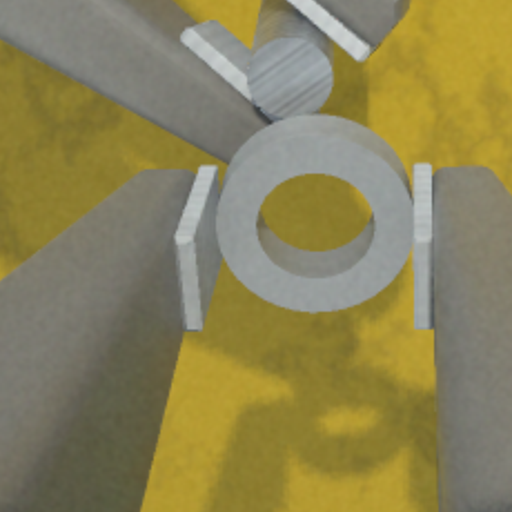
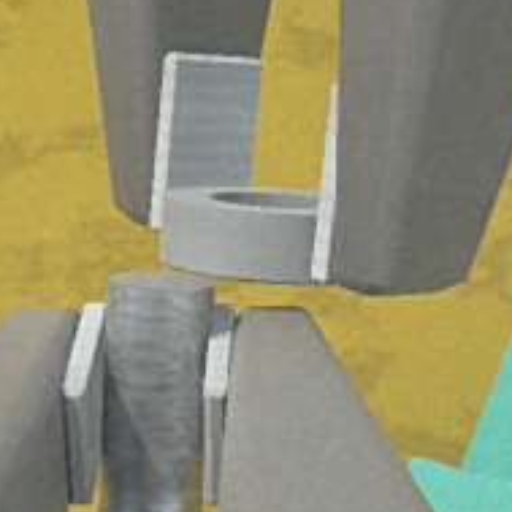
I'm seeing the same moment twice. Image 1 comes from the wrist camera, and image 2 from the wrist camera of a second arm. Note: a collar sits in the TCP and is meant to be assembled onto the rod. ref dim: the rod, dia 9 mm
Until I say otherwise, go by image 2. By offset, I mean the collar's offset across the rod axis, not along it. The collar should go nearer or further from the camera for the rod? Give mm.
Nearer, 10.8 mm.
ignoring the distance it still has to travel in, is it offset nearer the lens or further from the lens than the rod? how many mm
further from the lens, 10.8 mm
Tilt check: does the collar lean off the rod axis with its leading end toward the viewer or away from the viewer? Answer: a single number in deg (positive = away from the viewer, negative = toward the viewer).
0
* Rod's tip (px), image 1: [289, 78]
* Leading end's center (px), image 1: [316, 201]
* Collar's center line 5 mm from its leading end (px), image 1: [315, 222]
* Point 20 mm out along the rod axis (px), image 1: [281, 156]
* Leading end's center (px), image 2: [273, 266]
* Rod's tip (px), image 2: [162, 280]
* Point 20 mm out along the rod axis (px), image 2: [174, 38]
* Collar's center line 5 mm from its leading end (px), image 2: [277, 211]
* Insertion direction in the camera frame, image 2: [-0.06, 0.98, 0.18]
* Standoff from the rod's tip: 0.2 mm
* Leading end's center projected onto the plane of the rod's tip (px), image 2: [273, 267]
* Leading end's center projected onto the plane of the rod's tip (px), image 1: [316, 201]
